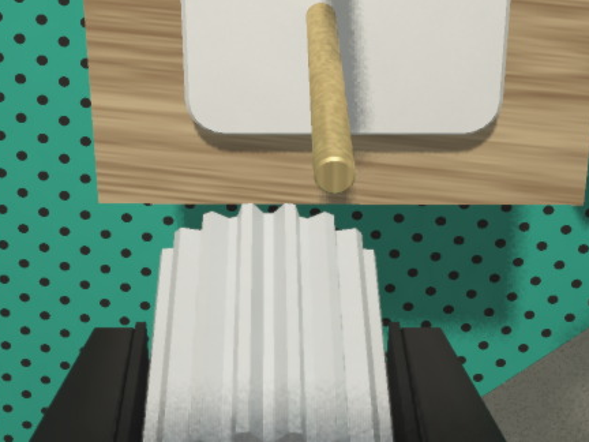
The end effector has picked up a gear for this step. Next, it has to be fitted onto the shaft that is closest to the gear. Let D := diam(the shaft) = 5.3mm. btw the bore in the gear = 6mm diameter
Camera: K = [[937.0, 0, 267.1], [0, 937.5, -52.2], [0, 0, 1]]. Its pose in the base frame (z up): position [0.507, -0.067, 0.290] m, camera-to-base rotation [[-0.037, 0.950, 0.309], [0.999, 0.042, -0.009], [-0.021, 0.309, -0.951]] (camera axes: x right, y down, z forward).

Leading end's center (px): (267, 269)
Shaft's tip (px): (334, 176)
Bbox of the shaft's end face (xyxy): [313, 158, 355, 195]
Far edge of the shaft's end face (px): (335, 195)
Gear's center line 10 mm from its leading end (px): (267, 361)
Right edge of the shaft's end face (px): (355, 176)
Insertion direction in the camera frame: [0.02, -0.31, 0.95]
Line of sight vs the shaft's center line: 32°
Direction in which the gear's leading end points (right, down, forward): [0.00, -0.62, 0.79]

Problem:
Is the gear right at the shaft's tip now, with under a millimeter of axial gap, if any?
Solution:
No
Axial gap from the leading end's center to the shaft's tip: 19.6 mm
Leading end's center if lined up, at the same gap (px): (343, 278)
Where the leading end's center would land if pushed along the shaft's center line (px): (271, 169)
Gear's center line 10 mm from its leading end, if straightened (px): (265, 336)

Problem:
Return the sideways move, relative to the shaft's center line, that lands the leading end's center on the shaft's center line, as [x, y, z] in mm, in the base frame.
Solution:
[0.6, 8.0, 0.0]

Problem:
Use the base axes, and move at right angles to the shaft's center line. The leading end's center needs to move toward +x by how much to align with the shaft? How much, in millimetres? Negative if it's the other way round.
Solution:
0.6

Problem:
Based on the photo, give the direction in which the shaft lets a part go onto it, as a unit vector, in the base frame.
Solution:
[0.00, 0.00, -1.00]

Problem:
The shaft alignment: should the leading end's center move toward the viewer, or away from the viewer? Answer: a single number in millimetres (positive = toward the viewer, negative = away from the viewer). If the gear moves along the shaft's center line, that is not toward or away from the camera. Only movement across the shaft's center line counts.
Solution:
-1.2

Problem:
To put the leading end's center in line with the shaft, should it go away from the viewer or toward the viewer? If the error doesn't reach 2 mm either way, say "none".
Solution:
none

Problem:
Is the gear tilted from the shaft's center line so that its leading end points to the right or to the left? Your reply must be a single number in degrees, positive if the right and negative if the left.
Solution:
0

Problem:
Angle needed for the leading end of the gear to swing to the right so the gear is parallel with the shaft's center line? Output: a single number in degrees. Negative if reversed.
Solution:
0

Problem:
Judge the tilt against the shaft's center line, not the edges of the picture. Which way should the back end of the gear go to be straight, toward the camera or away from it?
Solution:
Toward the camera, by 20°.

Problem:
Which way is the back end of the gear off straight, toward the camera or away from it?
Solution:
Away from the camera, by 20°.
